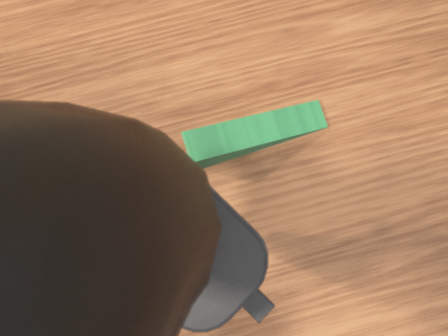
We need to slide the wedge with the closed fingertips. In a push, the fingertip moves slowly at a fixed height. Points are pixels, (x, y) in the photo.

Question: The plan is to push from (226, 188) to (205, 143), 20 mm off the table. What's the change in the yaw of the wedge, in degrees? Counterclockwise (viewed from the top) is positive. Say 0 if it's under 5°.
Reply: -25
